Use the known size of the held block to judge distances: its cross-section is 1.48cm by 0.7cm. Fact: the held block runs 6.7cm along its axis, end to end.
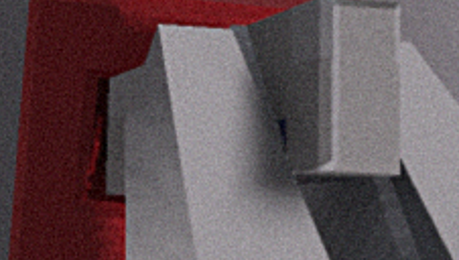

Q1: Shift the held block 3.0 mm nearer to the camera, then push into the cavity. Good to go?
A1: Not yet. That move goes the wrong way. Tilt the held block's rear end 14.9° to the left and 26.1° further from the camera, pivoting on its tip. Shift the held block 3.0 mm further from the camera. Then guide it straight in.
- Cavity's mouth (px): [127, 146]
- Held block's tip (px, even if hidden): [133, 138]
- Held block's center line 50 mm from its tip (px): [284, 102]
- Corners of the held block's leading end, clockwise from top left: [113, 85], [155, 88], [152, 190], [110, 188]
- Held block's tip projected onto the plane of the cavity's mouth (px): [135, 126]
